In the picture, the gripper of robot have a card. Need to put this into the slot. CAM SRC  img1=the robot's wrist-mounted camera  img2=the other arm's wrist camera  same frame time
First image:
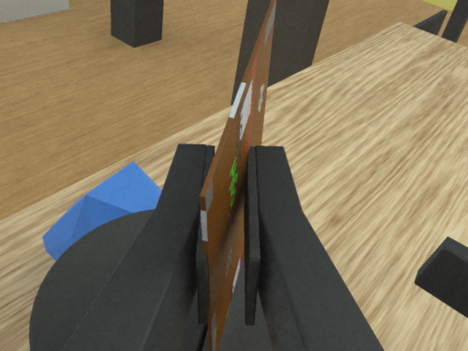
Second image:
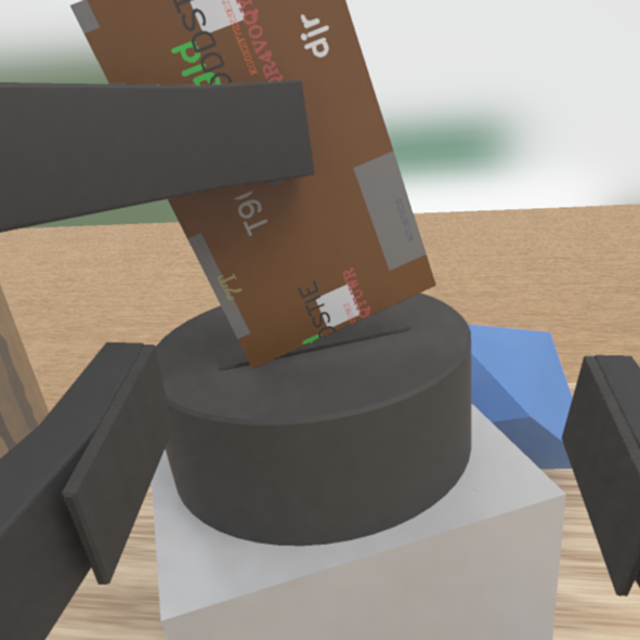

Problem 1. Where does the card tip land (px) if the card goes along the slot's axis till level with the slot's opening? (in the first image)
(231, 296)
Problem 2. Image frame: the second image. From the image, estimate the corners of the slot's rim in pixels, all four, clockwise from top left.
(225, 367), (405, 328), (407, 329), (225, 369)
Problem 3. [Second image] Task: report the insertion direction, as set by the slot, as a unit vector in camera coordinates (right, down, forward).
[0.07, 0.87, 0.48]
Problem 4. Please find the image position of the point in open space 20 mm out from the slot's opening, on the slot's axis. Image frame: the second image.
(310, 278)
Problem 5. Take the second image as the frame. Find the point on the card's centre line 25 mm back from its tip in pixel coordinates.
(310, 238)
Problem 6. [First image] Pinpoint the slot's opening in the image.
(211, 309)
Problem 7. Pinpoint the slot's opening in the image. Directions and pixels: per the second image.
(319, 347)
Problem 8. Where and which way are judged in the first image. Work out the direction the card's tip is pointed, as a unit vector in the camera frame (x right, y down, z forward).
[-0.02, 0.61, 0.79]
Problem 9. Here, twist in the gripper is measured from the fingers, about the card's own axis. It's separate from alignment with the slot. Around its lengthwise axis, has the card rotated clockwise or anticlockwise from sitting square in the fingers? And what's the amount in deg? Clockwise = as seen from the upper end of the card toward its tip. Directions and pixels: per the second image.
13° clockwise
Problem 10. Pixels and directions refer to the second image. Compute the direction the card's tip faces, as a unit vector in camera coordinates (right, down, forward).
[0.33, 0.82, 0.46]
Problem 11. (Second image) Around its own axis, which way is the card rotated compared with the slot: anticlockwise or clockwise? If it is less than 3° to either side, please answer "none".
none
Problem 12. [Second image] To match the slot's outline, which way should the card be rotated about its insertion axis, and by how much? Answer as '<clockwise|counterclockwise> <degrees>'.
counterclockwise 2
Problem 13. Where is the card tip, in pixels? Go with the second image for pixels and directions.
(346, 326)
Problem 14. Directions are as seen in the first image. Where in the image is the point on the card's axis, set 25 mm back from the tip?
(236, 245)
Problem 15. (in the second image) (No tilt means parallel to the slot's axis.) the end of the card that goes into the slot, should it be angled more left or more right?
left
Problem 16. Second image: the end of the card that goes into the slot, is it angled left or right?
right
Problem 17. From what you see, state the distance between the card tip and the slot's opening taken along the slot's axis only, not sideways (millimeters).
7.1
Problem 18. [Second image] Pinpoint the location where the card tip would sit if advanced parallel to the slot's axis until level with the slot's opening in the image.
(348, 350)
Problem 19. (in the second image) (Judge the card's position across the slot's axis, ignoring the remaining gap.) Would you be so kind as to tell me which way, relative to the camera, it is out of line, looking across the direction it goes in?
Toward the camera
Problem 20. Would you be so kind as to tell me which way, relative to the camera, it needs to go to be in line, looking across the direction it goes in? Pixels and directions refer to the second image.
Away from the camera
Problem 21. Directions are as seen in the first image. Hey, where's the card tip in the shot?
(234, 283)
